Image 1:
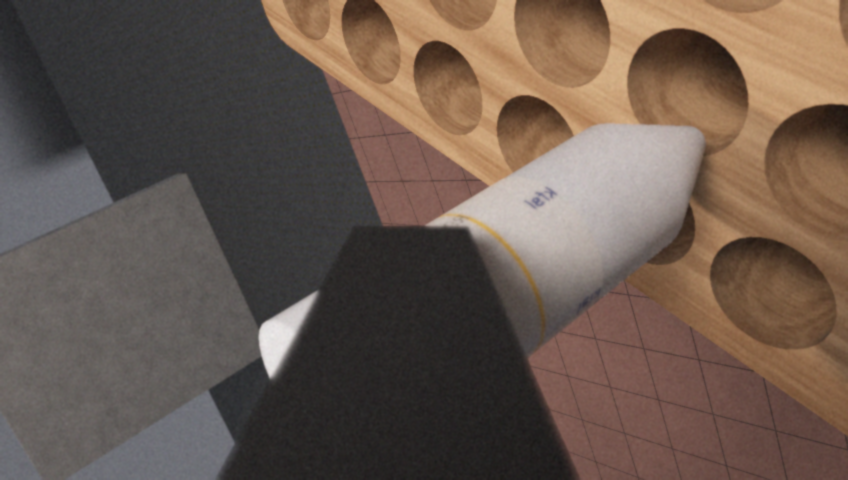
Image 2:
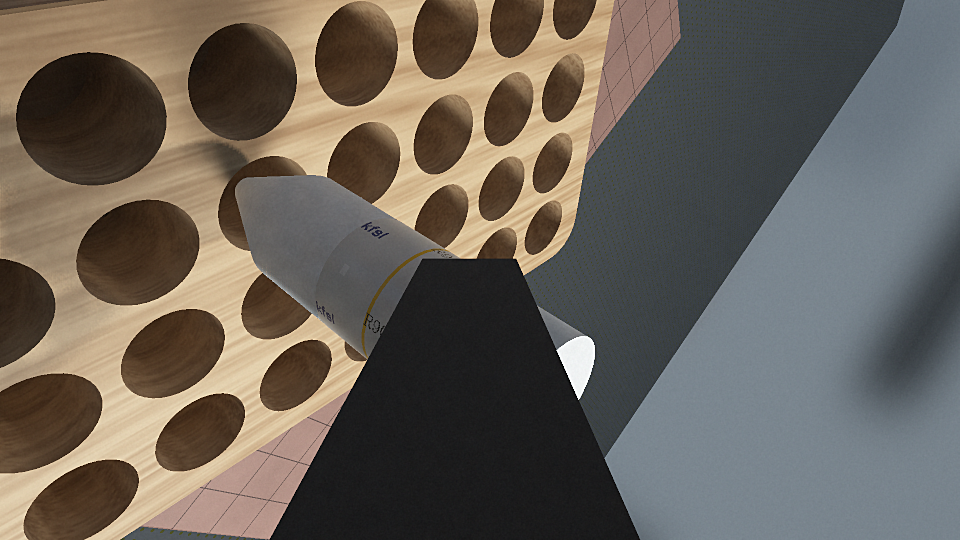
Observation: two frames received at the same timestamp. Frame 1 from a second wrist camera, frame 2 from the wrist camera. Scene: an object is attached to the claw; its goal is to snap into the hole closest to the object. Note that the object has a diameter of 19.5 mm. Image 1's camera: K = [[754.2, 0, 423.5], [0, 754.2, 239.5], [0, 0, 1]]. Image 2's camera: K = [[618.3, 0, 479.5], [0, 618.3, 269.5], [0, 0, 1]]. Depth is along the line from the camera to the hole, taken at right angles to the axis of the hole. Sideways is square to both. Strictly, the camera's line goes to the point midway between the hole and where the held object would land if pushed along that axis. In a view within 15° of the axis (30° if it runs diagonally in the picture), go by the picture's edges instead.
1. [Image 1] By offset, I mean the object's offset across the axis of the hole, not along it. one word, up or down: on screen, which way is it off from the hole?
down
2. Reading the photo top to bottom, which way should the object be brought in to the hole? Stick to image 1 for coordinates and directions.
Toward the top
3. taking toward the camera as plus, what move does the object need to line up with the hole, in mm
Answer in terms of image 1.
+2.6 mm
